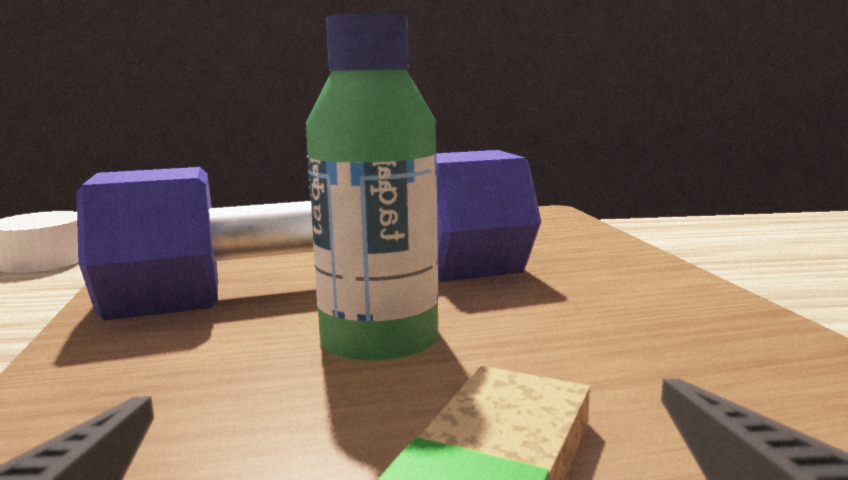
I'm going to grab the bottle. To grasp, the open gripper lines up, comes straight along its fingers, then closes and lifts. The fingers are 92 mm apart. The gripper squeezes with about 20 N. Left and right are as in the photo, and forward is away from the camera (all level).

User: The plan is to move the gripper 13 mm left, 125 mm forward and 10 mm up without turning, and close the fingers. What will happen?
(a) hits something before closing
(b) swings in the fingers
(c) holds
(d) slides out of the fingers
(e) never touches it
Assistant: c

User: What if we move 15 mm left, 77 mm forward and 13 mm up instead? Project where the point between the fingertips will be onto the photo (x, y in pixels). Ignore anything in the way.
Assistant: (361, 228)

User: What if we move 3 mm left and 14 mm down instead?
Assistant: (397, 466)

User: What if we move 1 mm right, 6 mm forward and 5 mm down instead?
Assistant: (415, 406)

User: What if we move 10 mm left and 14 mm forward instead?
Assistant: (362, 364)

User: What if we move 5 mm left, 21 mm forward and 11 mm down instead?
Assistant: (390, 398)
